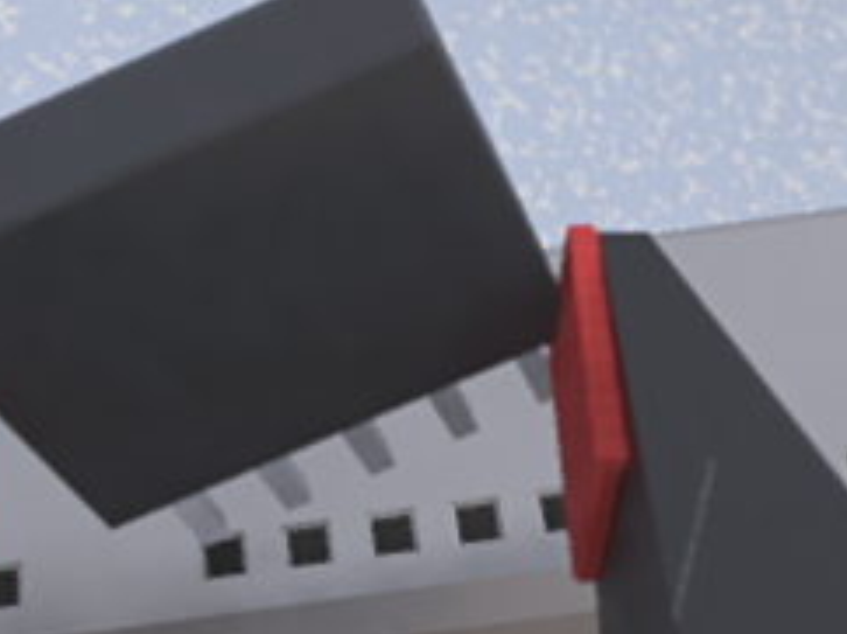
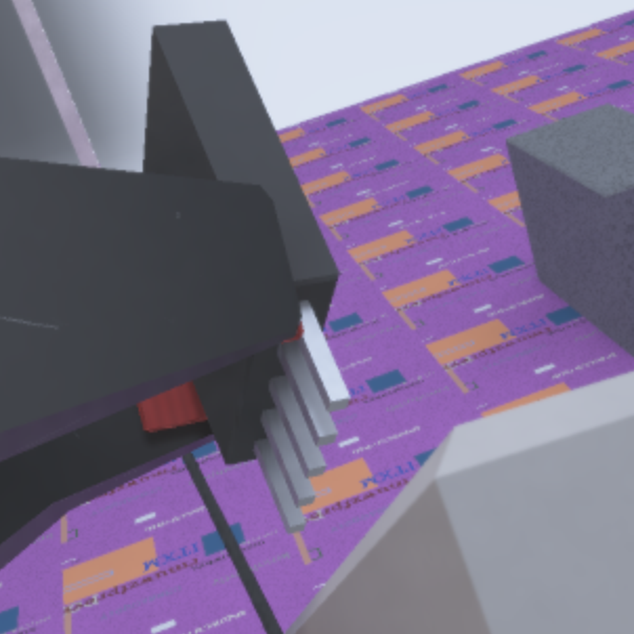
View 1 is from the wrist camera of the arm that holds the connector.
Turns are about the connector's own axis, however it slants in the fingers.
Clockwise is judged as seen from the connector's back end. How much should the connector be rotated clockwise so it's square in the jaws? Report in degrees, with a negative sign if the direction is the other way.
15
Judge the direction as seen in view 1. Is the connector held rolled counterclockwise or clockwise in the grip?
Counterclockwise
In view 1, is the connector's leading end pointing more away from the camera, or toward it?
Away
